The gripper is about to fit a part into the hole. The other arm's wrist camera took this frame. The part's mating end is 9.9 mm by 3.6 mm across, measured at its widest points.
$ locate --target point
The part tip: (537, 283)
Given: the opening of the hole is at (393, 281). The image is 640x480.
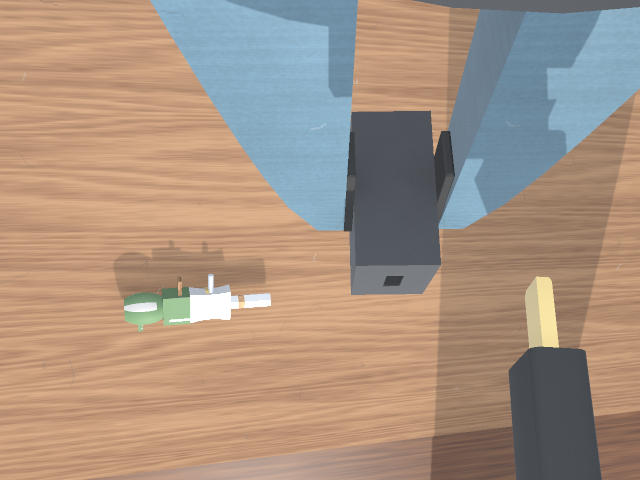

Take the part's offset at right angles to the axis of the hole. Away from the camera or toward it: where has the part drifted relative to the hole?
Away from it

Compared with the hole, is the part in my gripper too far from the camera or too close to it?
It's too far from the camera.

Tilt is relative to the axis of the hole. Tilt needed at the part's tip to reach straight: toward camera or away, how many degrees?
Toward, 10°

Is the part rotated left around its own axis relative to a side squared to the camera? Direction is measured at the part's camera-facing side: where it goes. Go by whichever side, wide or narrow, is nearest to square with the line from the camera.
no

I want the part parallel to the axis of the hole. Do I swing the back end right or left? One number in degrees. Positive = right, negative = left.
2
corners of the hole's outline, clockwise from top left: (386, 276), (403, 276), (398, 285), (383, 286)

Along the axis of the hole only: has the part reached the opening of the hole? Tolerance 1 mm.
yes
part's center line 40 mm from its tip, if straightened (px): (557, 459)
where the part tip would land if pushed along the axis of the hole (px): (537, 280)
